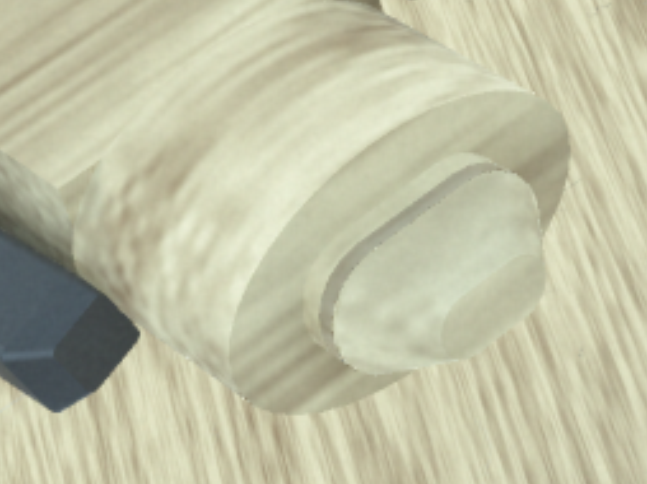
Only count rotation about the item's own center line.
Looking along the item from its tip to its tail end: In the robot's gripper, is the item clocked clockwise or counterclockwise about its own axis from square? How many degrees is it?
Clockwise, 18 degrees
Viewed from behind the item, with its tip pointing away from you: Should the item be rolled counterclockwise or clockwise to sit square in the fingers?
Clockwise
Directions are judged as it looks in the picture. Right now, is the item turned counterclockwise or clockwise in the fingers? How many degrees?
Clockwise, 18 degrees
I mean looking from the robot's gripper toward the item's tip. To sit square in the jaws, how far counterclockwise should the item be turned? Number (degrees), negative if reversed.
-18
